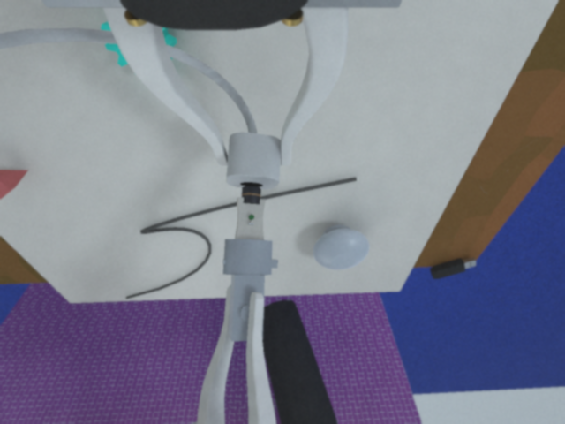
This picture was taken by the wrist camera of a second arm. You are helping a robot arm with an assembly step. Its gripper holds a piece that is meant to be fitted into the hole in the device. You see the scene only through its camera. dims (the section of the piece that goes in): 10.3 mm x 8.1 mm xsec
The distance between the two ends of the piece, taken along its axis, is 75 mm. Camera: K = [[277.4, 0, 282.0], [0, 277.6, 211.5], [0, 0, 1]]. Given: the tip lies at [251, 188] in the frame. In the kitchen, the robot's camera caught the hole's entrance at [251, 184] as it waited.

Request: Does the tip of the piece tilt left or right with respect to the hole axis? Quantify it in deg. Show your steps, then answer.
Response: Tip at [251, 188]
50 mm back along its center line: [247, 284]
If it were straight, that would be at [245, 283]
The difference has a component of 1.9 px right
At about 1.98 px/mm, that's 1.9 / 1.98 = 1.0 mm
Its back end leans asin(1.0 / 50) = 1° that way, so its tip points left
Answer: Left, 1 degree
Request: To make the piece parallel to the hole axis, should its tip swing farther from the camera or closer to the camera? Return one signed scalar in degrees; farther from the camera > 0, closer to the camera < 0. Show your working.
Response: If it were straight, the piece would be seen about 78° from end-on
It's seen about 77° from end-on
Its back end leans 78 - 77 = 1° closer to the camera, so its tip points farther from the camera
Answer: -1
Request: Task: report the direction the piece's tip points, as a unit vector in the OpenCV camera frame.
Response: [0.03, -0.99, 0.15]
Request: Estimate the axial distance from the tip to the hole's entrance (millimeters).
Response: 1.7 mm
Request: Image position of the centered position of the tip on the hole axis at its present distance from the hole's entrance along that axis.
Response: [251, 187]
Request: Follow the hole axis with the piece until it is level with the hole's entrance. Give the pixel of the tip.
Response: [251, 185]
